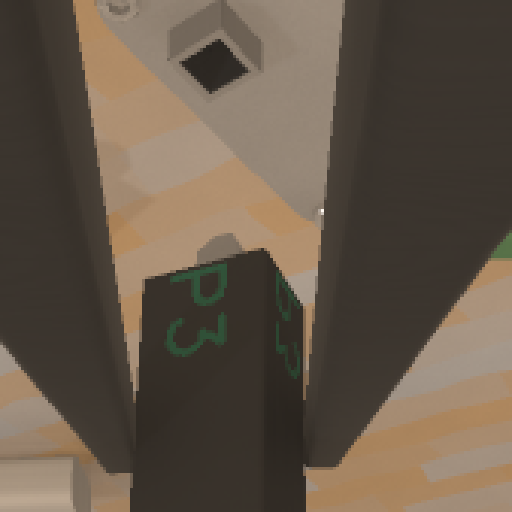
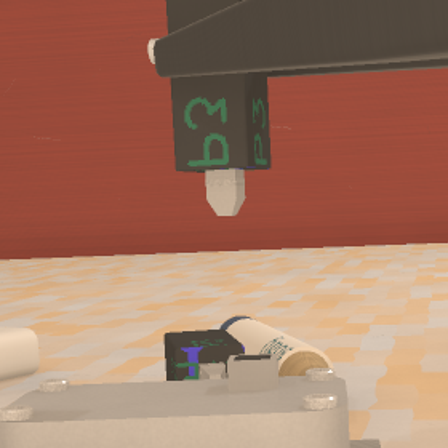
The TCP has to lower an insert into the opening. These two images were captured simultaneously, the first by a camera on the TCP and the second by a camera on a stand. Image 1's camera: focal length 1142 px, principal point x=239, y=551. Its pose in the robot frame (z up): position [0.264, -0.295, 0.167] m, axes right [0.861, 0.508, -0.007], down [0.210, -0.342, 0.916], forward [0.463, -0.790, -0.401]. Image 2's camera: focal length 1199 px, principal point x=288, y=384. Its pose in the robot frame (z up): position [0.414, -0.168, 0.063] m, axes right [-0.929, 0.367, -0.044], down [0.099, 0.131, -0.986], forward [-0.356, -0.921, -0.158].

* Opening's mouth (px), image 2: x=252, y=357
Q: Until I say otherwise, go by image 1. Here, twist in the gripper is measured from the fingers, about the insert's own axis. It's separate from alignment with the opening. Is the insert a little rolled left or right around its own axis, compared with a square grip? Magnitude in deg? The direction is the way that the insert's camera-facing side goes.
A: Left, 23°
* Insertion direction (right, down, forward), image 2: [0.04, 0.99, 0.16]
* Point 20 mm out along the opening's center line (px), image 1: x=212, y=168
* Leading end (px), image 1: x=227, y=241
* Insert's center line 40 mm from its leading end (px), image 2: x=217, y=22
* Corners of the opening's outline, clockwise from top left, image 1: x=180, y=62, x=219, y=39, x=248, y=71, x=210, y=92
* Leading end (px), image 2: x=227, y=215
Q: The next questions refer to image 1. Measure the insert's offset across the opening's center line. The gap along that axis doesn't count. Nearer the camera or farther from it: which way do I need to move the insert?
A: Nearer the camera.
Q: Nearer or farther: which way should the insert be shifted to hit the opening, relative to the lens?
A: Nearer
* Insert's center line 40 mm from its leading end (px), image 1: x=220, y=485
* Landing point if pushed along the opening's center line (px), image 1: x=229, y=83
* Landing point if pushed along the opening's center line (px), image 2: x=234, y=358
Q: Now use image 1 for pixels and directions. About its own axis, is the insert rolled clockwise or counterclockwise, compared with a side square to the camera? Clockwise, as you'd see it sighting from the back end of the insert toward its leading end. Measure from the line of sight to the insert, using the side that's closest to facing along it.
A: Counterclockwise
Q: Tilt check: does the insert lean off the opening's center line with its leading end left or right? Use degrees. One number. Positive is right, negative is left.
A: 1
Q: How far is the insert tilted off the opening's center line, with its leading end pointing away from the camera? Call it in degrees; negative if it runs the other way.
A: -1
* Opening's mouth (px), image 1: x=214, y=67
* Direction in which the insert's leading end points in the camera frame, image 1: [0.02, -0.92, 0.39]
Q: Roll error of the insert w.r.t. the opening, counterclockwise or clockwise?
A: Clockwise
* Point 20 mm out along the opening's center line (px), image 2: x=248, y=265
